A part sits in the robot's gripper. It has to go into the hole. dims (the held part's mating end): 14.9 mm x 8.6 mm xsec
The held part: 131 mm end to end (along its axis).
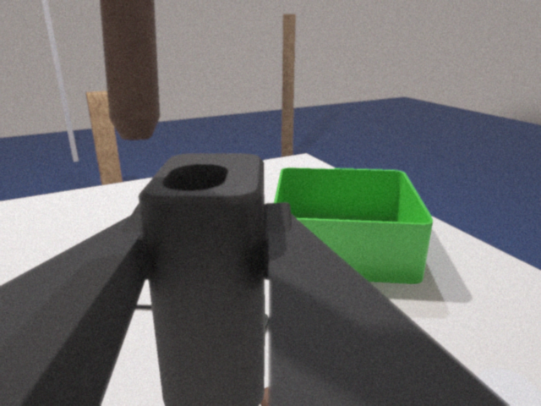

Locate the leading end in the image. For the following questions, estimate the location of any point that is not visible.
(137, 137)

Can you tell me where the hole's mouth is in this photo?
(196, 176)

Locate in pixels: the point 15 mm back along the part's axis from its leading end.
(132, 58)

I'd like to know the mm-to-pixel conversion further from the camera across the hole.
1.4

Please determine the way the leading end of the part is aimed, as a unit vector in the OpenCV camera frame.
[-0.02, 0.96, 0.26]

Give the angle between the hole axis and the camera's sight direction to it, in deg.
73

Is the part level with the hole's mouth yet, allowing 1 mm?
No

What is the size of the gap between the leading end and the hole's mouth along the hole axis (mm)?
8

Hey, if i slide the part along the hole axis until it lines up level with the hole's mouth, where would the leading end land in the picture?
(142, 177)

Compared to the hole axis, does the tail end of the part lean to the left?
No

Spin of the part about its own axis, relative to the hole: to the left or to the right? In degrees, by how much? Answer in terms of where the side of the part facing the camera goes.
7° right

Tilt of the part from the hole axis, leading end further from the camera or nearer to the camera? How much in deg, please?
5° nearer

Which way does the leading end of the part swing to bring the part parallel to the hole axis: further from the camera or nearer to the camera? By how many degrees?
5° further
